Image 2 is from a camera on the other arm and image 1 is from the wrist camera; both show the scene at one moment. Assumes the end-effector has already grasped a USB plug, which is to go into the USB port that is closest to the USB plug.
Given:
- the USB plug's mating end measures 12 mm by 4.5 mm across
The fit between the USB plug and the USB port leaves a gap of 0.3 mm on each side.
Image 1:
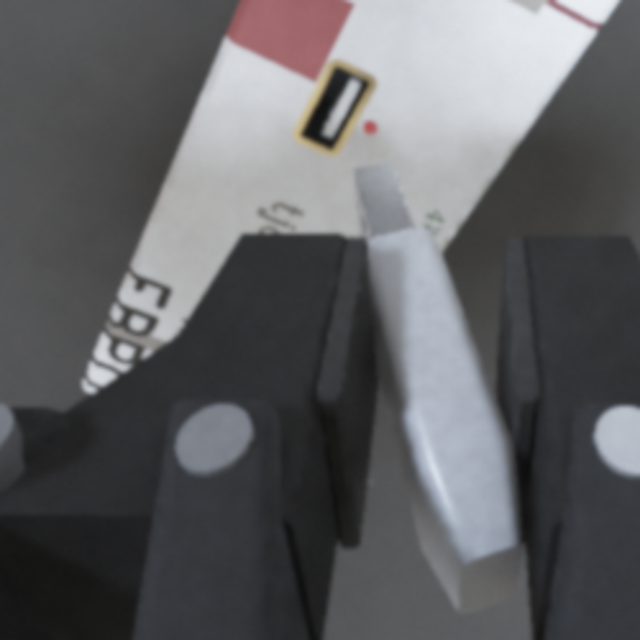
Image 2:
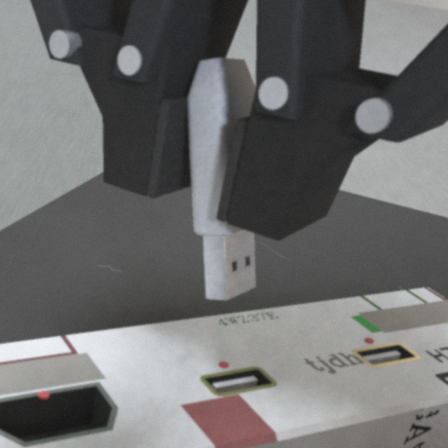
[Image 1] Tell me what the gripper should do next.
Tilt the USB plug's back end 21° left, pivoting on its tip. Roll it 28° clockwise, as seen from its back end. Move the USB plug 8.1 mm left and 1.5 mm closer to the camera. Then push it straight in.
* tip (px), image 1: (374, 202)
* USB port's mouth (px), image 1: (334, 109)
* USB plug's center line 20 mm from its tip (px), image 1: (417, 342)
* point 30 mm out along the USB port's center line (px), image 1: (274, 266)
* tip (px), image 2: (231, 293)
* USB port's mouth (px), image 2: (238, 381)
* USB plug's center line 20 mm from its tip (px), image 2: (227, 185)
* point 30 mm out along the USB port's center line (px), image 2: (277, 236)
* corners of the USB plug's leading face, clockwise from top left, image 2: (205, 299), (235, 286), (256, 287), (226, 300)
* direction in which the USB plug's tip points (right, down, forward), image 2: [0.08, 0.96, 0.26]
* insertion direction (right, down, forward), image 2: [-0.12, 0.84, 0.53]
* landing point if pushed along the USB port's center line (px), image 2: (215, 357)
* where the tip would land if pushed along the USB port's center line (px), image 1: (390, 135)
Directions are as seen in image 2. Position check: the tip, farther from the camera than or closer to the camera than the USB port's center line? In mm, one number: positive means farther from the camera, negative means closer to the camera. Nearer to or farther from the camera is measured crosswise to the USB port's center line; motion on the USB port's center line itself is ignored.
6.3
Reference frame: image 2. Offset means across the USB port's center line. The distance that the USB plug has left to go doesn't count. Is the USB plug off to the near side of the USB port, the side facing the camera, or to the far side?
far
